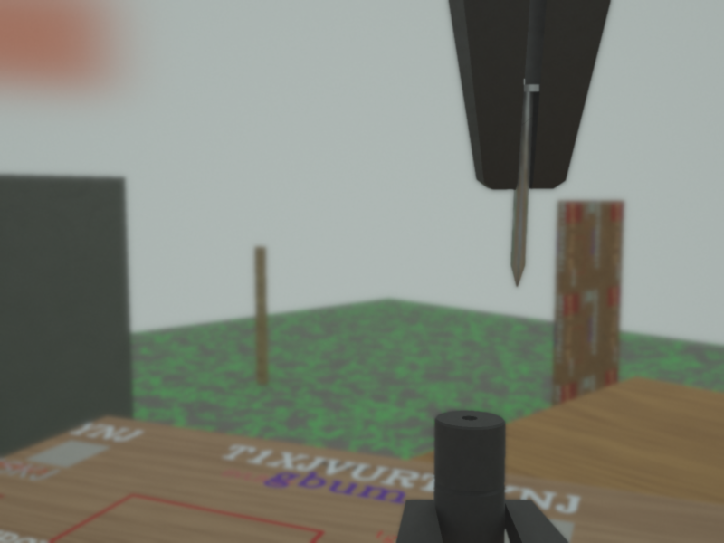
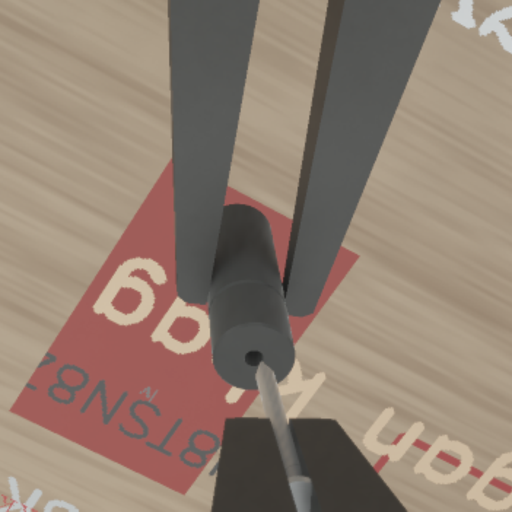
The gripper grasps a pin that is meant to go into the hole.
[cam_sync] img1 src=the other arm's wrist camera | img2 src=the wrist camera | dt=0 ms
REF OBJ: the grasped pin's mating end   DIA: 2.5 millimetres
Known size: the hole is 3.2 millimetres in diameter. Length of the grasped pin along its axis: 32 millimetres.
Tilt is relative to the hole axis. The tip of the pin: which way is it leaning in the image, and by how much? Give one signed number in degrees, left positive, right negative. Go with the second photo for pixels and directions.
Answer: 3°
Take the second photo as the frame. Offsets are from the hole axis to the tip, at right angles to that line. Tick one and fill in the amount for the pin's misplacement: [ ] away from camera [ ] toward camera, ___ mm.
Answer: Toward camera, 19 mm
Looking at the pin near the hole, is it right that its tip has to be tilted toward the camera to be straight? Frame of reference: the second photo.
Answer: Yes
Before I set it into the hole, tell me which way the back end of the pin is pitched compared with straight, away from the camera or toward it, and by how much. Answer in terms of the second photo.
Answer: Toward the camera by 9°
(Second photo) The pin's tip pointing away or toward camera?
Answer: away
